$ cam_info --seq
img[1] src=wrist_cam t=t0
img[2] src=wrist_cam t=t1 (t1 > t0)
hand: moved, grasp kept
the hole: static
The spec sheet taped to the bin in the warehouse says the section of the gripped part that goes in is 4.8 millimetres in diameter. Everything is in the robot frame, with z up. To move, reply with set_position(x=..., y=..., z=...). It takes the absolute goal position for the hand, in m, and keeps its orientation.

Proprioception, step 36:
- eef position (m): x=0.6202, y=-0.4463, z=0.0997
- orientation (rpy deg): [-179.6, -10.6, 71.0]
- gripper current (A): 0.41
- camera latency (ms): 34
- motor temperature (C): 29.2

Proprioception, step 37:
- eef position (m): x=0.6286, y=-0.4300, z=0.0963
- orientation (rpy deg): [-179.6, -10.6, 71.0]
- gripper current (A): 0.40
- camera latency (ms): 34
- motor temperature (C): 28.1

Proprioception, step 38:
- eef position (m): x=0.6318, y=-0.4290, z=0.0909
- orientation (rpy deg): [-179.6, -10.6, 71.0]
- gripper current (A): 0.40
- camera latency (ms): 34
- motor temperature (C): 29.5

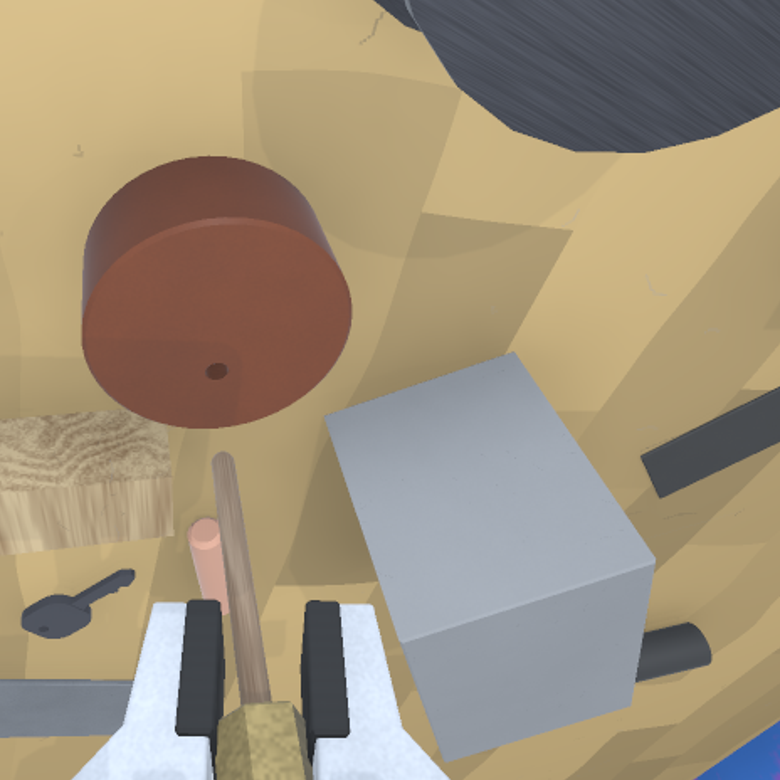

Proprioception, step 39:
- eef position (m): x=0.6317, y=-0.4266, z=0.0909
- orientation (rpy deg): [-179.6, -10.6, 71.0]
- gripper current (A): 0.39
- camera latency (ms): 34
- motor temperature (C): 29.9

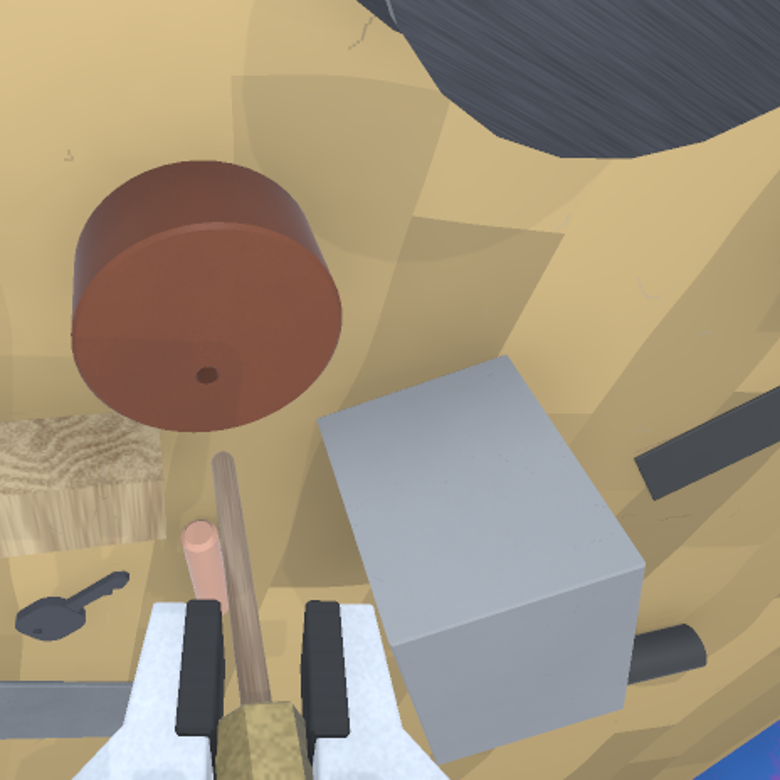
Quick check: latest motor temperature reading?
29.9 C

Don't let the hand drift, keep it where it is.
set_position(x=0.6317, y=-0.4266, z=0.0909)

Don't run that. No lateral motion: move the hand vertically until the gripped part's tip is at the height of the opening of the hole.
set_position(x=0.6317, y=-0.4266, z=0.0668)

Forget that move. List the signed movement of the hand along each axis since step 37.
x=0.0031, y=0.0034, z=-0.0054
